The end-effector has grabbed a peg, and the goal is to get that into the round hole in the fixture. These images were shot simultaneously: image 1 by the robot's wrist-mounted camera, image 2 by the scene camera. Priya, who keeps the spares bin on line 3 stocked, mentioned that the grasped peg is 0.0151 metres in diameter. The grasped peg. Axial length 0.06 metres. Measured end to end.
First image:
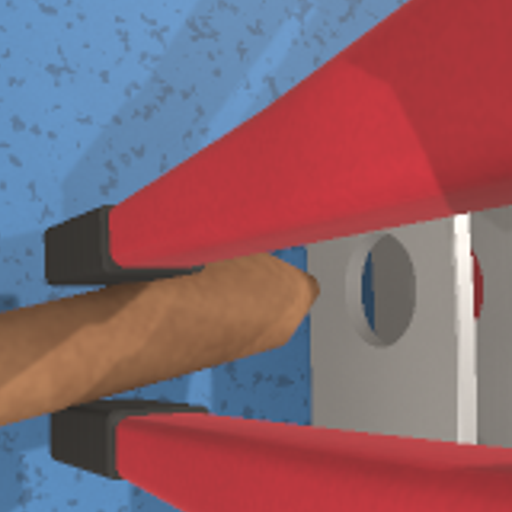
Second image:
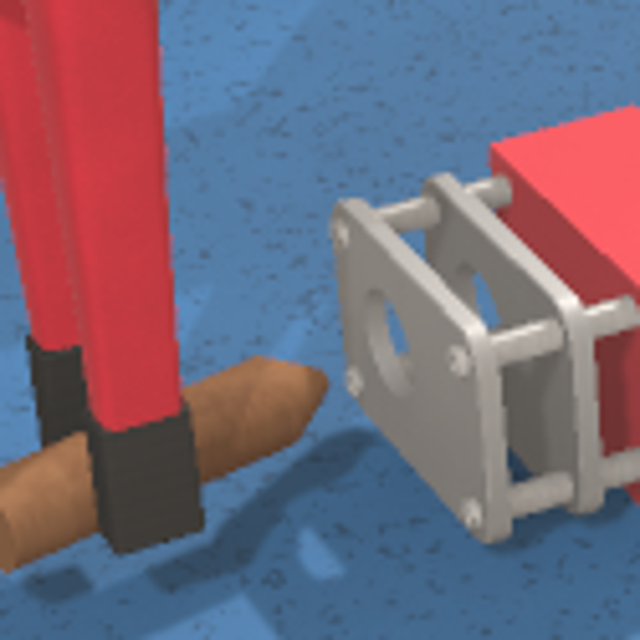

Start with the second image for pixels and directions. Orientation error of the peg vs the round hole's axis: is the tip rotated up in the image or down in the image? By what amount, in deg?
up, 7°

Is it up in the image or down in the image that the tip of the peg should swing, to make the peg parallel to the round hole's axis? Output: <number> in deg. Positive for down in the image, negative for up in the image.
7

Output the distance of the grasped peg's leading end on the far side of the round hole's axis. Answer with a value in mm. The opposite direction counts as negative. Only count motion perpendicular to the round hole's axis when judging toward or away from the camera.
3

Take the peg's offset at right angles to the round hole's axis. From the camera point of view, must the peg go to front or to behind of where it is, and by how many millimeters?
To front, 3 mm

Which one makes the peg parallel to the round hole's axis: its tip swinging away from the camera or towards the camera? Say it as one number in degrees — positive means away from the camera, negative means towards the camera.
-10

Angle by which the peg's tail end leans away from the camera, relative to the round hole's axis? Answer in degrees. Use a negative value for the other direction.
-10

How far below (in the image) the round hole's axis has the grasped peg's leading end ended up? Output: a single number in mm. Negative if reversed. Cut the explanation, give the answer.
3

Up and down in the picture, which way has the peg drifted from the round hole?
Down

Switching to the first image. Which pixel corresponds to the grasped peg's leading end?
(312, 286)

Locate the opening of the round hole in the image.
(379, 289)

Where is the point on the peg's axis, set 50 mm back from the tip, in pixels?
(19, 364)

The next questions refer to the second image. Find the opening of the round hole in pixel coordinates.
(388, 343)

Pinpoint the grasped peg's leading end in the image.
(322, 379)

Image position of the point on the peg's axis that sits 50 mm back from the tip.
(46, 501)

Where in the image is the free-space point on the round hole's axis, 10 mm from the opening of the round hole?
(329, 360)

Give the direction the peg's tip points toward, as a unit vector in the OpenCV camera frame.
[0.75, -0.36, 0.55]

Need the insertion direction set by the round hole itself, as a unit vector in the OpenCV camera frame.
[0.87, -0.26, 0.41]

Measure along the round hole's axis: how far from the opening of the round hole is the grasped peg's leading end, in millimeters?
11 mm

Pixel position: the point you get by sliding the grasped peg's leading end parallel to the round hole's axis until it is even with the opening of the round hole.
(388, 360)

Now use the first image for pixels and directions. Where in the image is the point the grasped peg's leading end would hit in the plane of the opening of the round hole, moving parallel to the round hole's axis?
(365, 286)

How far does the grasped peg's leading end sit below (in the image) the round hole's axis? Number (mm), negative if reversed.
-1
